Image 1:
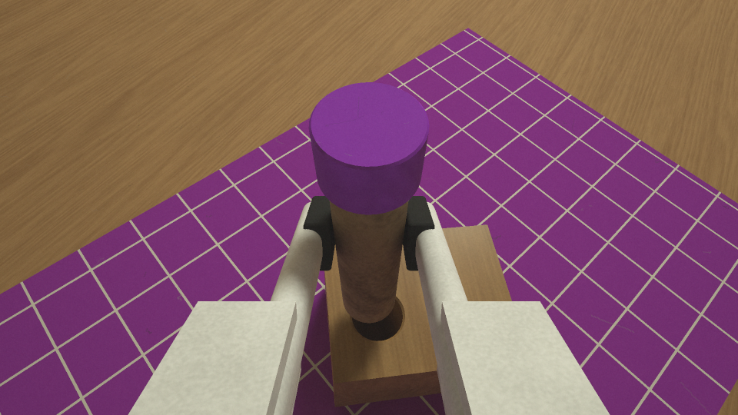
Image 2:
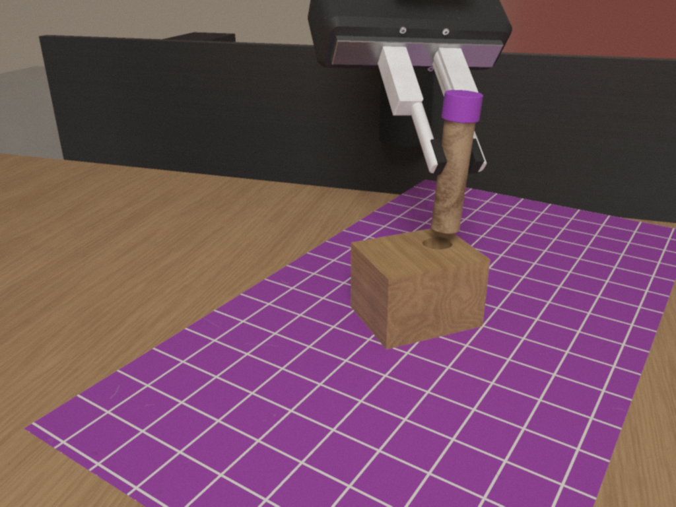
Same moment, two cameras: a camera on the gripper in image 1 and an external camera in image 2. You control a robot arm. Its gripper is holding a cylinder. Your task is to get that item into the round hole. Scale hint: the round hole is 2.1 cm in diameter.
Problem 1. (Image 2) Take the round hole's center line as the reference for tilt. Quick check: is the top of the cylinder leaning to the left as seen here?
No.
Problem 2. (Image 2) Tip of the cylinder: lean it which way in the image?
Right
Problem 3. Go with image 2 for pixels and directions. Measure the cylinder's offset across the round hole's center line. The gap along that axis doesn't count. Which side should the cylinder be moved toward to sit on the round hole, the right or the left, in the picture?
left
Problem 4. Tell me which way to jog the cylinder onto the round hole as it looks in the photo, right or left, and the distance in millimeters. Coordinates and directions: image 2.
Left, 5 millimeters
